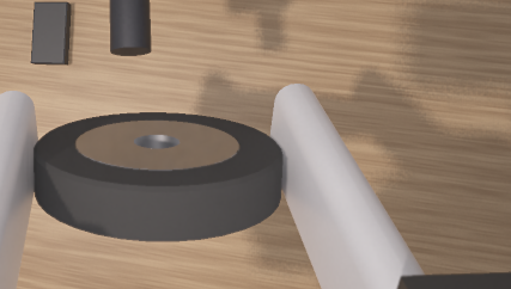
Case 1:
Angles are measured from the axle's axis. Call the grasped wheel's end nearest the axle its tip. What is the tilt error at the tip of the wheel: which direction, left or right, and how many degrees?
Right, 2°
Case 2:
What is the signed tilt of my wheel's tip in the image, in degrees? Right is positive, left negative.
2°
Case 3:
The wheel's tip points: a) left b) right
b
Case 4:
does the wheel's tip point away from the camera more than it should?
no
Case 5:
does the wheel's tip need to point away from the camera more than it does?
yes
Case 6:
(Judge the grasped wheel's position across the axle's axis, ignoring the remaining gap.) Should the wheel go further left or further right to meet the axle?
left
